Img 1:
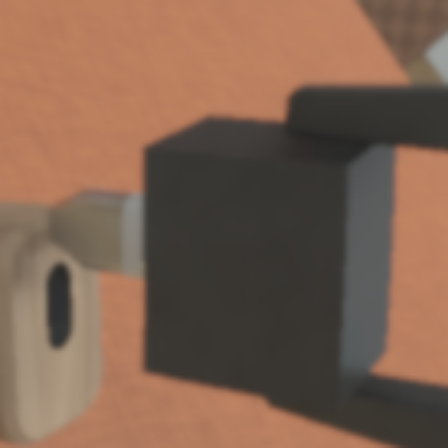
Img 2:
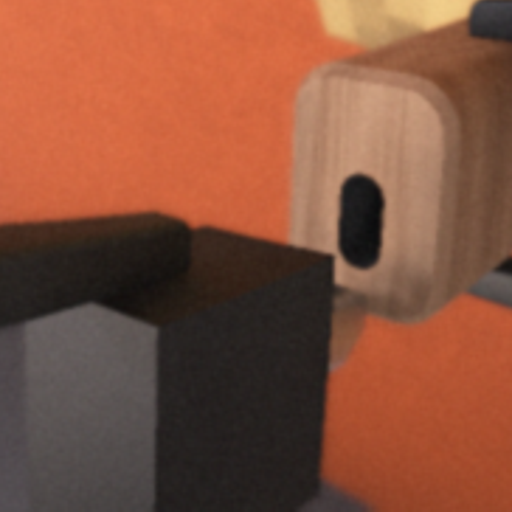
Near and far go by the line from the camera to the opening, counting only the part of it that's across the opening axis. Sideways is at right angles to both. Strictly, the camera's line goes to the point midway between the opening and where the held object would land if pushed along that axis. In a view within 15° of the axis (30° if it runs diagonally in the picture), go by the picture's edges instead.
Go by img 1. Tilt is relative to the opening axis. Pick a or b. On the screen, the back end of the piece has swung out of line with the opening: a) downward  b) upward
a
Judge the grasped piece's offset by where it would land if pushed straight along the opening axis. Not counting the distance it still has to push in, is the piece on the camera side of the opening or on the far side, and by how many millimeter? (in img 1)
On the camera side, 3.8 mm.
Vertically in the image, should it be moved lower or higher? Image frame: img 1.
Lower
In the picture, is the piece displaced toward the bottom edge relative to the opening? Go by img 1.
No
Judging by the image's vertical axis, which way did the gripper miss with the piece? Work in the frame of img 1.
Up
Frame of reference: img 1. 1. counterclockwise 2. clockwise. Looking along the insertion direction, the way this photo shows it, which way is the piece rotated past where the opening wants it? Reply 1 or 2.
1
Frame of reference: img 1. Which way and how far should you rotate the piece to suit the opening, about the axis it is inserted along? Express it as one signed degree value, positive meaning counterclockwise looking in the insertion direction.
-4°
